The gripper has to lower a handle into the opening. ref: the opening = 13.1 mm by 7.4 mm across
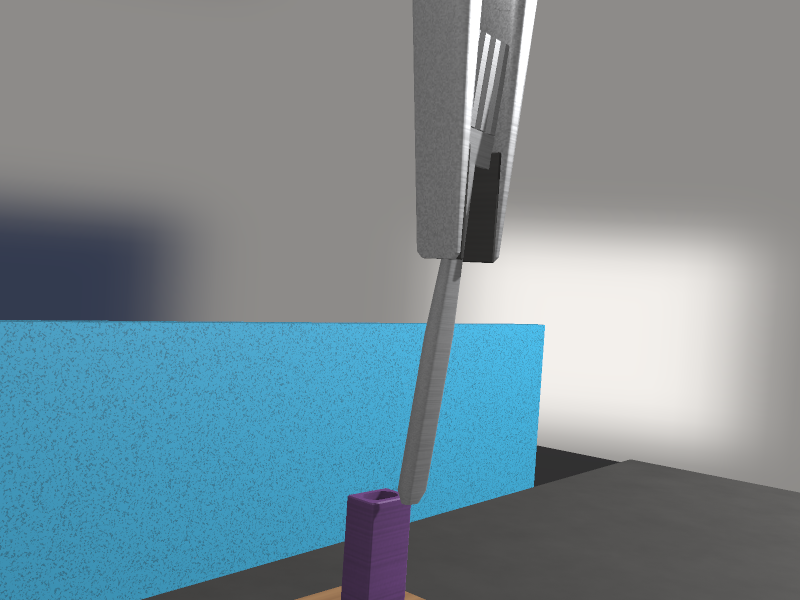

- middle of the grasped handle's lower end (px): (409, 502)
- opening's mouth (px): (379, 495)
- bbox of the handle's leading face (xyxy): [401, 500, 418, 505]
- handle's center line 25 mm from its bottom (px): (423, 422)
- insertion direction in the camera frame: [-0.07, 1.00, 0.02]
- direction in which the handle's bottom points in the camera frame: [-0.17, 0.98, 0.04]
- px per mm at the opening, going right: 3.2
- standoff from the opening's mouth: 0.4 mm
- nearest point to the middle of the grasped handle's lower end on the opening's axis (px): (379, 494)
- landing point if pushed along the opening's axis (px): (409, 504)

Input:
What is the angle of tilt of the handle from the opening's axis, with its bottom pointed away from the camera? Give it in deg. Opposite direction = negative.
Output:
+1

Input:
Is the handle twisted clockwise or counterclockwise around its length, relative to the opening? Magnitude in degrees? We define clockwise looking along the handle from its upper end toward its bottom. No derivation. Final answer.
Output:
3° counterclockwise

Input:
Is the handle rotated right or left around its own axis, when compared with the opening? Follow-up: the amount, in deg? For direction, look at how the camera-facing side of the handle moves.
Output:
3° right

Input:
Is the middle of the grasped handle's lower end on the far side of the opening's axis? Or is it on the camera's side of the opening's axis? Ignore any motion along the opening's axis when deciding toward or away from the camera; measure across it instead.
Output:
camera's side

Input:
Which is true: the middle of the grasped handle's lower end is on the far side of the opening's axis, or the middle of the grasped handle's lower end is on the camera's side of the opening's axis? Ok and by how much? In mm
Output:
8.0 mm to the camera's side

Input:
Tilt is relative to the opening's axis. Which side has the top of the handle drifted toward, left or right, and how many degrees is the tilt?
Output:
Right, 6°

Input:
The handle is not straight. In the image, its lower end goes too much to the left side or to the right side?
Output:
left
